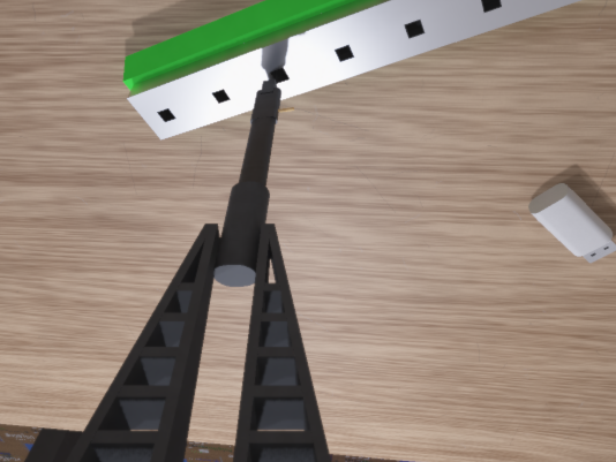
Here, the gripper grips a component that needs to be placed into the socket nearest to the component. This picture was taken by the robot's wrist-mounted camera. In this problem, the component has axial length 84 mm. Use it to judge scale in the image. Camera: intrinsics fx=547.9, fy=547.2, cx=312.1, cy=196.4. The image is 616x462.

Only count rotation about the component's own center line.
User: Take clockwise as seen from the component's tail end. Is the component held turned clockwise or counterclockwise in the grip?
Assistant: counterclockwise
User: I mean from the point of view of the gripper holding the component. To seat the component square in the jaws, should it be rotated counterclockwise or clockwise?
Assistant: clockwise
